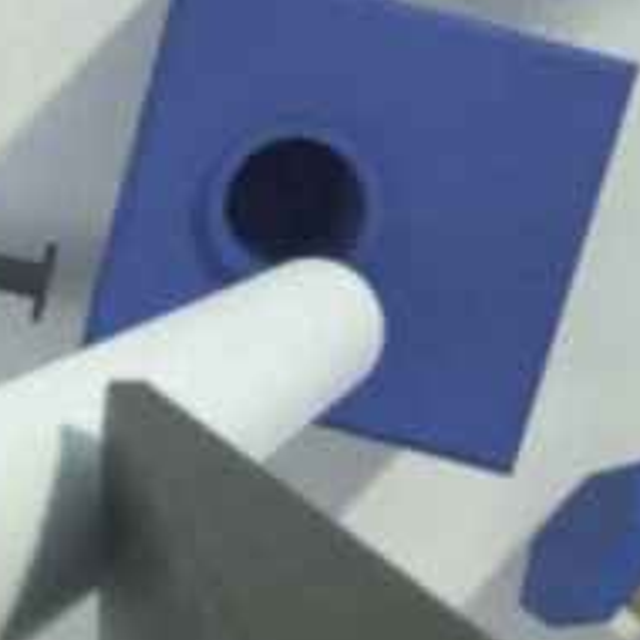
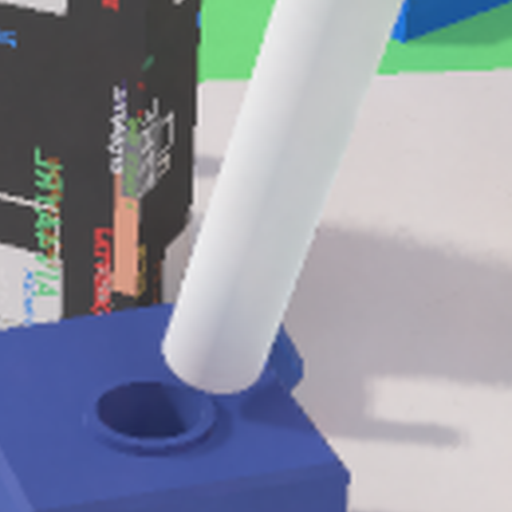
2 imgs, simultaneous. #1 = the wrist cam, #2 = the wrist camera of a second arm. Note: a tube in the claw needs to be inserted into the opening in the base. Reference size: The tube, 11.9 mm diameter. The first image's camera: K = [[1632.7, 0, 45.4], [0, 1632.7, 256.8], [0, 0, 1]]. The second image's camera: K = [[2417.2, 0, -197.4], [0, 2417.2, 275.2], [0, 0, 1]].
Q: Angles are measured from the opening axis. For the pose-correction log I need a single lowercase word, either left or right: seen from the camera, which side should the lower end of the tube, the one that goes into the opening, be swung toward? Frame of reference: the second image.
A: right
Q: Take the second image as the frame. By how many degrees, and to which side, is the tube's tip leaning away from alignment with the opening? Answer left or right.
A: 10.6 degrees, left
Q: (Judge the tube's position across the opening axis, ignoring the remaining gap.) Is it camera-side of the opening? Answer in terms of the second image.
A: No.
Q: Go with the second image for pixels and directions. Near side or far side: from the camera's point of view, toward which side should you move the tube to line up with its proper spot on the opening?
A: Near side
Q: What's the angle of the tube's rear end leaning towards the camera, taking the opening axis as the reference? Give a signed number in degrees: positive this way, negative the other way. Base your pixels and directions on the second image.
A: 16.9
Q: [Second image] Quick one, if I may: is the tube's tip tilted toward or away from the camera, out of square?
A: Away
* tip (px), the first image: (313, 328)
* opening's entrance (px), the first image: (295, 207)
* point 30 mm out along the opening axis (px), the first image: (333, 256)
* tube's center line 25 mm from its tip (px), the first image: (227, 379)
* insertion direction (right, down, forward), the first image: [0.06, -0.14, 0.99]
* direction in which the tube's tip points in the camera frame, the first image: [0.40, -0.11, 0.91]
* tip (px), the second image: (213, 354)
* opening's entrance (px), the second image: (149, 409)
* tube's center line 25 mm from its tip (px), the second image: (264, 209)
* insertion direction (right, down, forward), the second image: [0.04, 0.87, 0.50]
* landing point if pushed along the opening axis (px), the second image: (211, 380)
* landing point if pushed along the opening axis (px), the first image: (309, 320)
